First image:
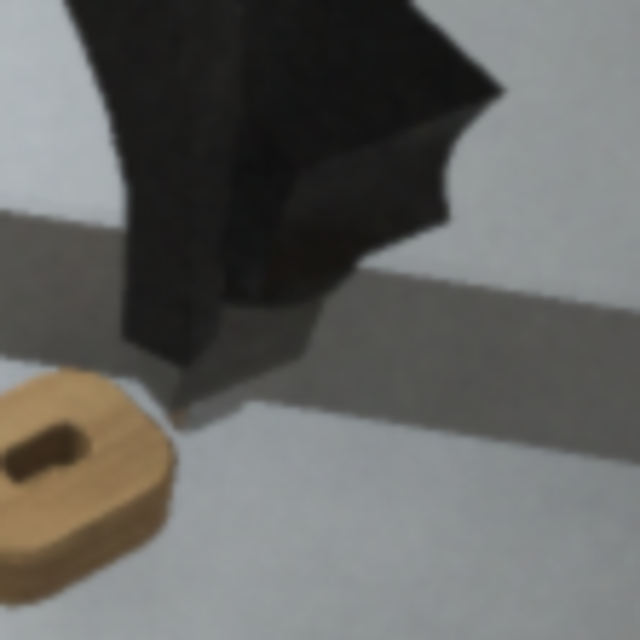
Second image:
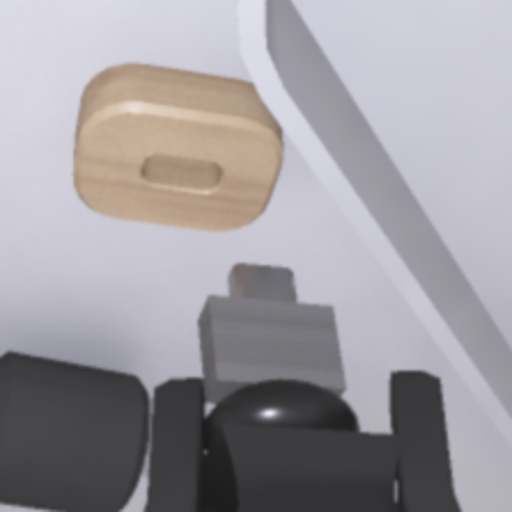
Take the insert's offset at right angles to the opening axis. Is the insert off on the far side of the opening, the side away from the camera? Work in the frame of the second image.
Yes
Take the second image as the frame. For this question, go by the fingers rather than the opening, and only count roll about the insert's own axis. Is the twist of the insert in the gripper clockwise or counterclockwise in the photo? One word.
clockwise
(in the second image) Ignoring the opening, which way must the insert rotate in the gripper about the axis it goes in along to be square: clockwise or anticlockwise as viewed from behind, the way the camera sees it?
anticlockwise
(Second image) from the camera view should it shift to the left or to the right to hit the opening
to the left
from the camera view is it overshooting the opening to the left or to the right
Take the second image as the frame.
to the right
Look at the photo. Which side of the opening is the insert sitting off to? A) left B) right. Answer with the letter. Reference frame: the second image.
B
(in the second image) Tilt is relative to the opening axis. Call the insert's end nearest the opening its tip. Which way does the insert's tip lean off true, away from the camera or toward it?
Toward
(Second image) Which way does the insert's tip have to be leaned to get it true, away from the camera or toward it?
Away
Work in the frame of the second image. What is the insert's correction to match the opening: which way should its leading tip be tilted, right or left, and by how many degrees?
Right, 3.2 degrees
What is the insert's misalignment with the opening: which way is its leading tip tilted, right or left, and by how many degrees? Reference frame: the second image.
Left, 3.2 degrees
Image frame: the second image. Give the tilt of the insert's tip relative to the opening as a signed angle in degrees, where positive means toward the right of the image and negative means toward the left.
-3.2°
